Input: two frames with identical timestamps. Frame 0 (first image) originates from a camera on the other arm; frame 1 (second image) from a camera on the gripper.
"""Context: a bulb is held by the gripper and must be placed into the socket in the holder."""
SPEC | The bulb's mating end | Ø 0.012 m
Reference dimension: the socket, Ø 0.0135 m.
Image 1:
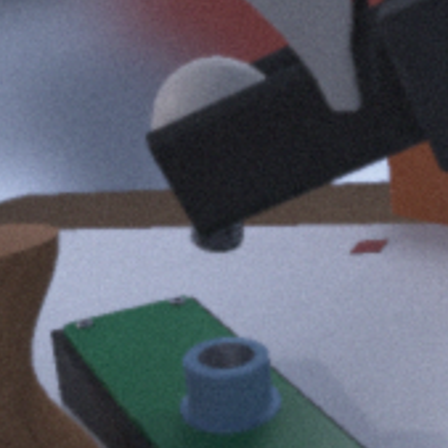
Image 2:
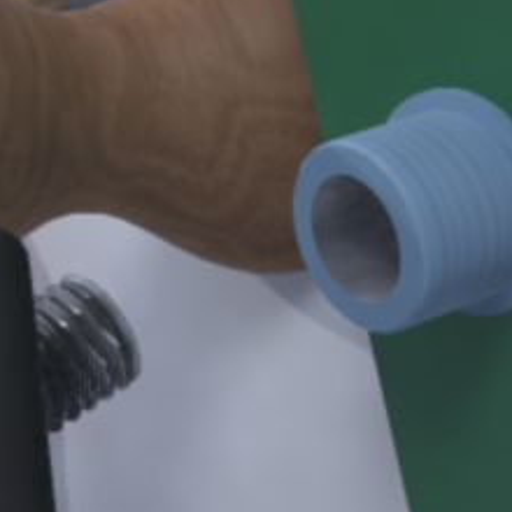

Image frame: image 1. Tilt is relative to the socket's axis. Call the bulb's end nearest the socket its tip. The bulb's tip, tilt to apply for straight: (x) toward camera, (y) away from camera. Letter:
x
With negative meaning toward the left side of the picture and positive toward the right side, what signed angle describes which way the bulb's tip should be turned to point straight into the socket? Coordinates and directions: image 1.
+6°
